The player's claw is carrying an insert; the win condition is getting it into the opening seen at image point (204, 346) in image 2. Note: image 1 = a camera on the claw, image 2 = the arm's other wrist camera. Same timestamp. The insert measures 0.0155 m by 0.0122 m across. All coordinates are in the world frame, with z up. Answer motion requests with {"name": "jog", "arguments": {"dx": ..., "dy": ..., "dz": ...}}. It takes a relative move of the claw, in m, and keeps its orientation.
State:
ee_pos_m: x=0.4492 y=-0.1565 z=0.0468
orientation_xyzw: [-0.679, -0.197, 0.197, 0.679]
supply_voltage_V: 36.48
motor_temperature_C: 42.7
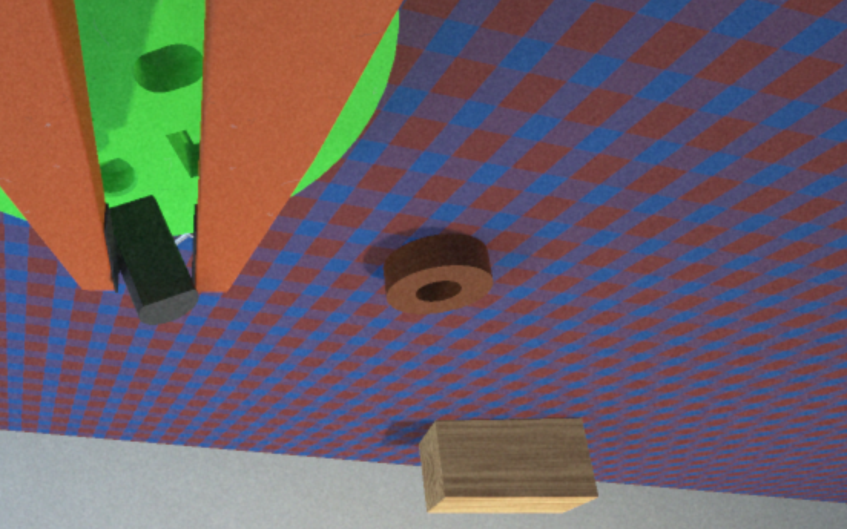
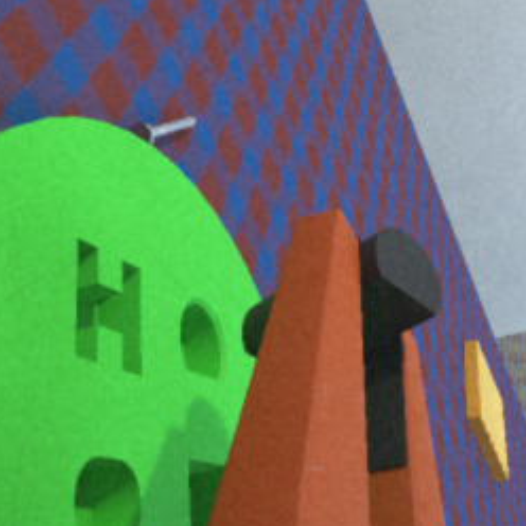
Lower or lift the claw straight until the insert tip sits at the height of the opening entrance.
{"name": "jog", "arguments": {"dx": 0.0000, "dy": 0.0000, "dz": -0.0192}}
